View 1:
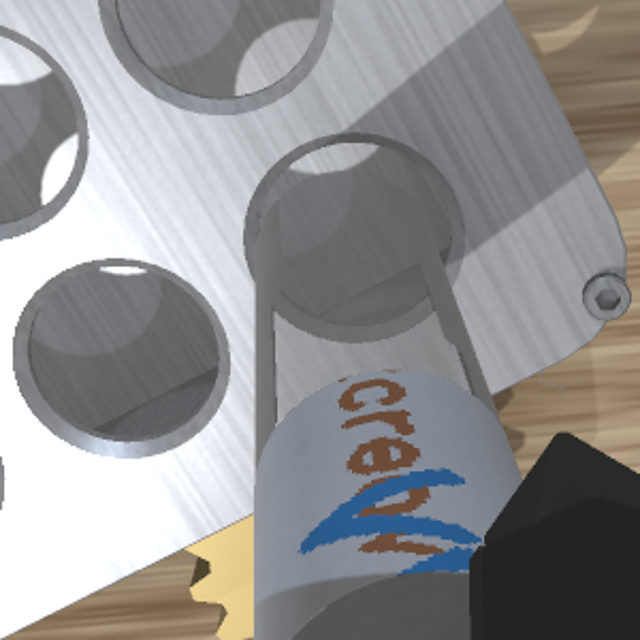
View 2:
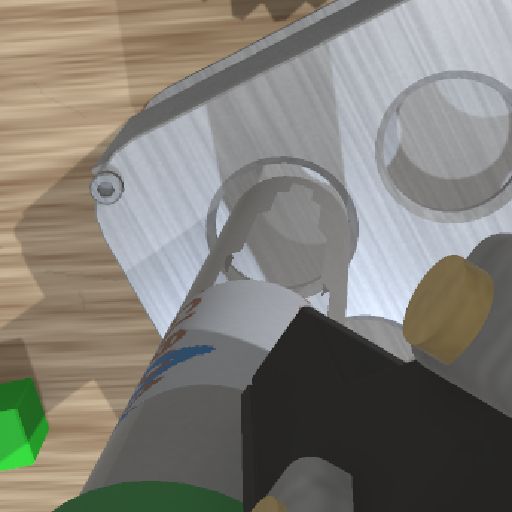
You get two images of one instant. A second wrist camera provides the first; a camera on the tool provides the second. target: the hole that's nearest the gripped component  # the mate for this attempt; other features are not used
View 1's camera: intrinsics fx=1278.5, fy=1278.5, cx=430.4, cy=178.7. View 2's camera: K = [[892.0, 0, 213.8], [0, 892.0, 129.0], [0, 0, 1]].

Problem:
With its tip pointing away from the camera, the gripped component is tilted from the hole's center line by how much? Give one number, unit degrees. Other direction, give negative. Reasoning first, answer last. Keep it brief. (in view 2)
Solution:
If it were straight, the gripped component would be seen about 20° from end-on
It's seen about 18° from end-on
Its back end leans 20 - 18 = 2° nearer to the camera, so its tip points further from the camera
Answer: +2
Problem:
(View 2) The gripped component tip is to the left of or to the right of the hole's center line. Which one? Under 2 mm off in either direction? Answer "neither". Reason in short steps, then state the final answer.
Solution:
Tip at (288, 233), hole at (281, 230)
Gap along the axis ≈ 2.8 mm
Pushed straight in, it lands at (288, 228)
Its miss has a component of 6.9 px to the right
Scale that way ≈ 5.79 px/mm
Offset = 6.9 / 5.79 = 1.2 mm
Answer: neither
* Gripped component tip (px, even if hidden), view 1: (344, 251)
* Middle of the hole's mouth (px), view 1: (354, 240)
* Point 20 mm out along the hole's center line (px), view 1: (349, 301)
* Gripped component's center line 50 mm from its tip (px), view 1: (384, 478)
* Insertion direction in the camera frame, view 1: [-0.03, -0.27, 0.96]
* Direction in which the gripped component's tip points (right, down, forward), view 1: [-0.13, -0.31, 0.94]
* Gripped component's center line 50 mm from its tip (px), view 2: (253, 360)
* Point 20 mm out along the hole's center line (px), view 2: (282, 274)
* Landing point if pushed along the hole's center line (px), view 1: (344, 243)
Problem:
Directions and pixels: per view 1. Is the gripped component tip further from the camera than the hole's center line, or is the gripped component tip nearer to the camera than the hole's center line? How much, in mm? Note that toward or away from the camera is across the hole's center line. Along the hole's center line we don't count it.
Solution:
Further, 0.5 mm
